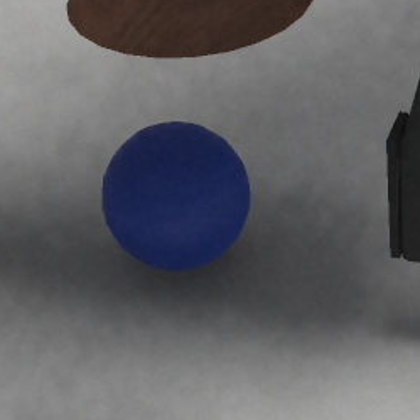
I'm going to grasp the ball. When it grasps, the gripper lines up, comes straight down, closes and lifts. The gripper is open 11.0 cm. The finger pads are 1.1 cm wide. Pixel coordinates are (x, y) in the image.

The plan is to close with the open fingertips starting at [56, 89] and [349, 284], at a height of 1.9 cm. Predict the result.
It's held firmly, and lifts cleanly.
